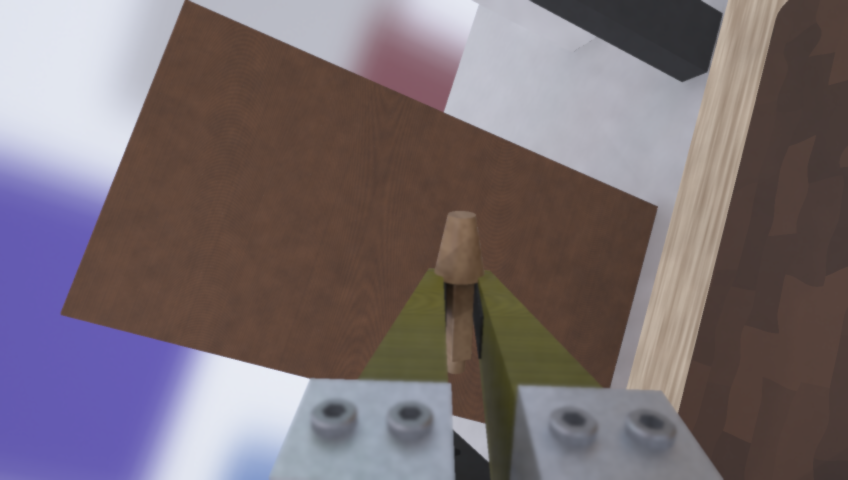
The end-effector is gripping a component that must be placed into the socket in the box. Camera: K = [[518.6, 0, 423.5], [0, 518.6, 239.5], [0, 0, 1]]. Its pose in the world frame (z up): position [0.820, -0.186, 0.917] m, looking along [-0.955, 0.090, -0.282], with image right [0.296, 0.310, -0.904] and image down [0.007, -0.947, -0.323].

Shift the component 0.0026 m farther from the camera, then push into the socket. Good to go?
Not yet. Tilt the component's rear end 18.6° farther from the camera, pivoting on its leading end. Then make that move, and slide it straight in.
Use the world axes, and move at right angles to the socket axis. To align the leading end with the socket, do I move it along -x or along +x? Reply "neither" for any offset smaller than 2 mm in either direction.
-x
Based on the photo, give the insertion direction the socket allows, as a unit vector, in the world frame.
[0.00, -0.96, -0.28]
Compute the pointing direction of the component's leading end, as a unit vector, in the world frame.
[-0.30, -0.88, -0.38]
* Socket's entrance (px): (451, 451)
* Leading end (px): (455, 369)
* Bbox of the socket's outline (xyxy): [440, 447, 461, 455]
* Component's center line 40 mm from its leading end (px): (461, 224)
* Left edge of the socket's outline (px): (440, 450)
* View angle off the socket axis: 68.4°
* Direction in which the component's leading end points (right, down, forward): [-0.02, 0.95, 0.31]
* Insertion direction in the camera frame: [-0.05, 1.00, -0.01]
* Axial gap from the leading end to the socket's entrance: 0.0229 m
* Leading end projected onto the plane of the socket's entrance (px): (451, 455)
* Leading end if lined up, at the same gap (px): (455, 366)
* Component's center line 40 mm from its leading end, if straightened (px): (462, 218)
